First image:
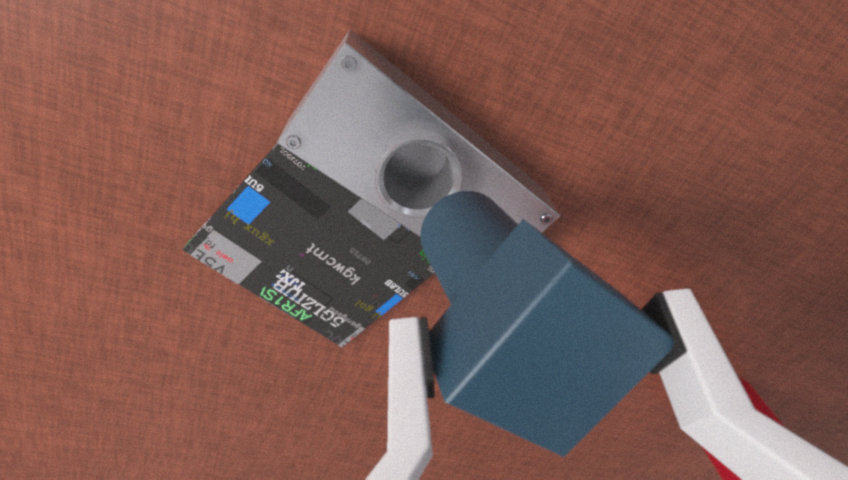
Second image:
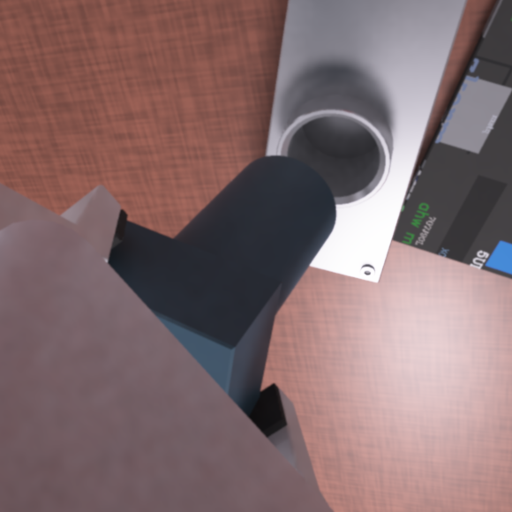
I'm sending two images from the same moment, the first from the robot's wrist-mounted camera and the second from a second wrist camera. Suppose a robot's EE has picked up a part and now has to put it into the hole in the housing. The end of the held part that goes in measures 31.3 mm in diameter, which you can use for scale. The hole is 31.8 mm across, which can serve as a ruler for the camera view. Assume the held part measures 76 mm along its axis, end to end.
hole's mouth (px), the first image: (419, 180)
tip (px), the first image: (462, 232)
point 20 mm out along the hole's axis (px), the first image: (422, 202)
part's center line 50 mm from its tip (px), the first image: (518, 306)
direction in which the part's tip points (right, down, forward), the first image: [-0.22, -0.41, 0.89]
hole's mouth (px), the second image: (331, 161)
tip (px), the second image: (284, 205)
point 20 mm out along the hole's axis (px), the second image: (323, 191)
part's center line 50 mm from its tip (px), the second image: (200, 304)
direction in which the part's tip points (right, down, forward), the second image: [0.49, -0.50, 0.71]
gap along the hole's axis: 45.6 mm
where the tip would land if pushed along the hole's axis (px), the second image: (310, 132)
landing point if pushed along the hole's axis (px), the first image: (447, 177)
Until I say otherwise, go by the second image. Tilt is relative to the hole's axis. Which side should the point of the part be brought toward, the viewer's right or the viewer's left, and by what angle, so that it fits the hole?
The viewer's left, 12°
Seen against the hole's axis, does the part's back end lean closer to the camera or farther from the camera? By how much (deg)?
0°
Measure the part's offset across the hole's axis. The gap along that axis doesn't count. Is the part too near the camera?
Yes
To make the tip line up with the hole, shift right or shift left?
right
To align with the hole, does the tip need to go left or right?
right
